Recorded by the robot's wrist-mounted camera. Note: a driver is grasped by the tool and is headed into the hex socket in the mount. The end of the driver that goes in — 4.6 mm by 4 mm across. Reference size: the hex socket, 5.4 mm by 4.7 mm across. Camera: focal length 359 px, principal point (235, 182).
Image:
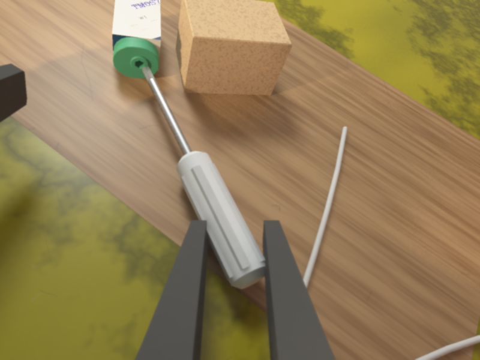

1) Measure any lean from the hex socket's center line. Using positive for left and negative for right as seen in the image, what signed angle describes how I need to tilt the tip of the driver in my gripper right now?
-20°

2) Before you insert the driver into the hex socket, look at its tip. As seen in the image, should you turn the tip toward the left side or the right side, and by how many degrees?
The right side, 20 degrees

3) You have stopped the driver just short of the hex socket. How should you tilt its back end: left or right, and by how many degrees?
Left, 20°

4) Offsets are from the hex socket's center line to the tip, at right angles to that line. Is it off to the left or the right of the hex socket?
right

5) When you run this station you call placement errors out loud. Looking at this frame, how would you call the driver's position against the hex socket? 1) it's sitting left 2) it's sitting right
2
